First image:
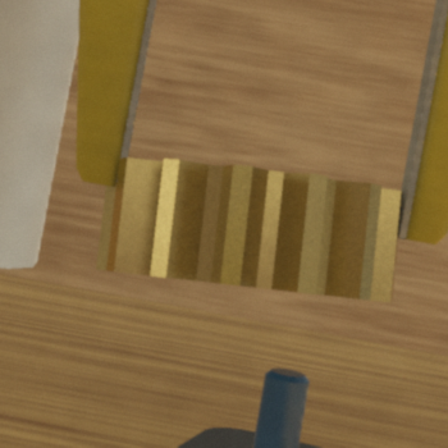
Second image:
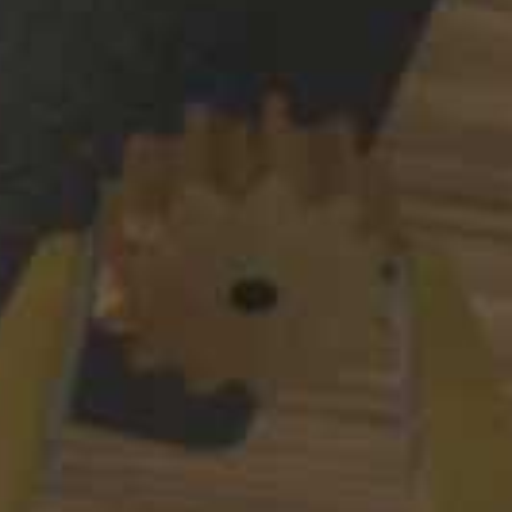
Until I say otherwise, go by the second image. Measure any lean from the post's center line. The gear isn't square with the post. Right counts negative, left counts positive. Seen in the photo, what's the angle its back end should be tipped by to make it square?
3°
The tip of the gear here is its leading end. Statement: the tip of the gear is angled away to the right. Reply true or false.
false
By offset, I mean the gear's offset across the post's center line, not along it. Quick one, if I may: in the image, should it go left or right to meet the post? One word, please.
left
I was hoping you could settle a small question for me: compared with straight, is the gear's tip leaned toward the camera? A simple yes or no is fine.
Yes
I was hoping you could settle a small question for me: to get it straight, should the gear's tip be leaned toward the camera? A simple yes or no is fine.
No
